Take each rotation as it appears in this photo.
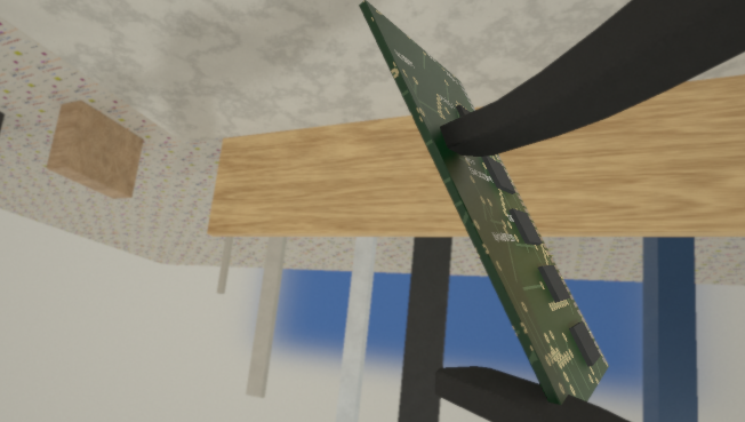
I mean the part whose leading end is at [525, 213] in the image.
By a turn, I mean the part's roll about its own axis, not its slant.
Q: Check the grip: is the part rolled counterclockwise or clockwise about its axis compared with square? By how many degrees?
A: 26 deg counterclockwise
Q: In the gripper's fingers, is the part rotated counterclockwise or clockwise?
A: Counterclockwise
